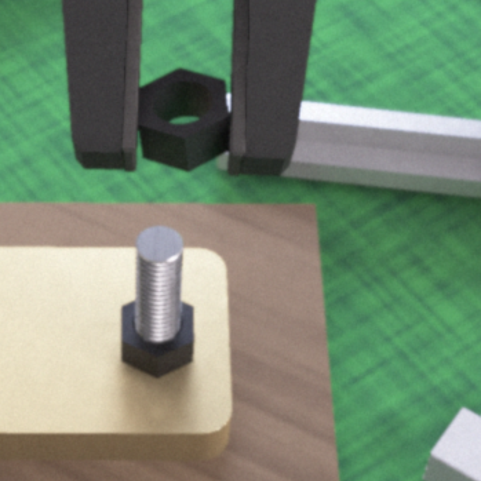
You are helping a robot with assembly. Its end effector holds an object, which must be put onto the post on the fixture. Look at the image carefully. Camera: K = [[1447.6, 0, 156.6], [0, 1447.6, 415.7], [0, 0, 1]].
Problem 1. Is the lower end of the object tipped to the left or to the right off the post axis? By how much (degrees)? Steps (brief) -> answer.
Lower end at [185, 137]
10 mm back along its center line: [180, 84]
If it were straight, that would be at [188, 86]
The difference has a component of 7.9 px to the left
At about 7.21 px/mm, that's 7.9 / 7.21 = 1.1 mm
Its top leans asin(1.1 / 10) = 6° that way, so its lower end points to the right
=> 6° right
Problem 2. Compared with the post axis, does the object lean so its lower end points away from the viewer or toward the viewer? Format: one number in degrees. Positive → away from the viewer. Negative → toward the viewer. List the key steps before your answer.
If it were straight, the object would be seen about 44° from end-on
It's seen about 47° from end-on
Its top leans 47 - 44 = 3° away from the viewer, so its lower end points toward the viewer
=> -3
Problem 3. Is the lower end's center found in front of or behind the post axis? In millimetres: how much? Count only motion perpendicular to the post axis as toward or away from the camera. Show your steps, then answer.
Lower end at [185, 137], post at [159, 243]
Gap along the axis ≈ 27.7 mm
Pushed straight on, it lands at [180, 259]
Its miss has a component of 15.2 px toward the viewer
Scale that way ≈ 4.83 px/mm
Offset = 15.2 / 4.83 = 3.1 mm
=> 3.1 mm in front
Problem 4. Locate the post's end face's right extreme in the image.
[183, 244]
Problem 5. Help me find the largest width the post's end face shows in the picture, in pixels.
47
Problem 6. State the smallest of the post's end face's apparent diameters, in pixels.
36
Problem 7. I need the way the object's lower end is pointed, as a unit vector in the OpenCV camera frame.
[0.09, 0.59, 0.80]
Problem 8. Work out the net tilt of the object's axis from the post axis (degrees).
7
